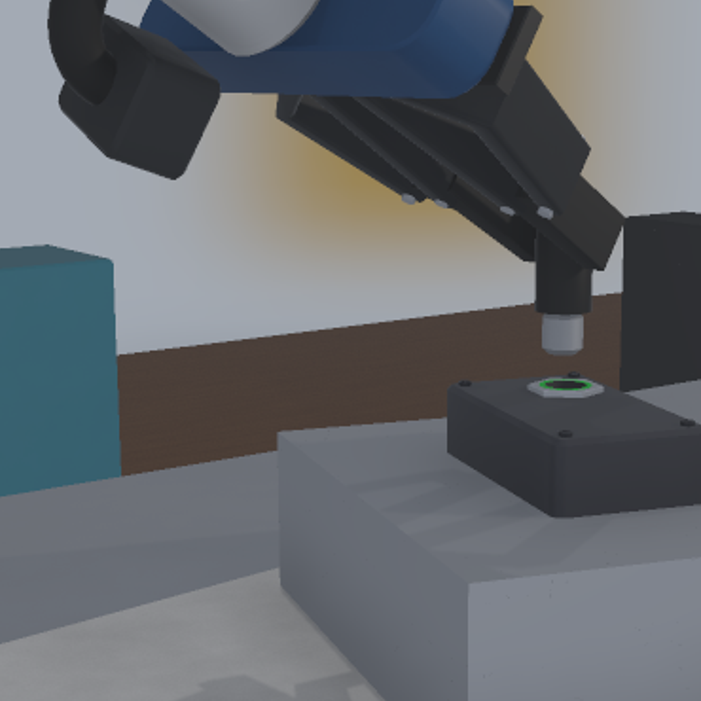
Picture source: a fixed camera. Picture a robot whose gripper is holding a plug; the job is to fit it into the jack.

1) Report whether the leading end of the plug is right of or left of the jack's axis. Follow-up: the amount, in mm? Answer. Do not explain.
1.3 mm left
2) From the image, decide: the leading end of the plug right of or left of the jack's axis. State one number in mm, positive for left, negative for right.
1.3
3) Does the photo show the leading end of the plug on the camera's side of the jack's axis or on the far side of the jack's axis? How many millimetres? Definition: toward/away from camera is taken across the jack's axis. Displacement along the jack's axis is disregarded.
Unclear from this view: probably between 3.0 mm to the camera's side and 10.0 mm to the far side. I'd look again from closer, or from another side.
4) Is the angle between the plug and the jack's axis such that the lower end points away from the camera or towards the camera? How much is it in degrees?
0 degrees
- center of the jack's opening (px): (565, 384)
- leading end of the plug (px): (562, 352)
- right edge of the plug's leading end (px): (576, 353)
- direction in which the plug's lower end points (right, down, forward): [0.01, 0.98, 0.21]
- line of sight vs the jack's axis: 78 degrees
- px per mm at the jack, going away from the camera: 0.6
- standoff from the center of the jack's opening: 10.4 mm
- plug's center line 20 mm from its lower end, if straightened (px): (563, 292)
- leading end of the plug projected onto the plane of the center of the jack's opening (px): (561, 384)
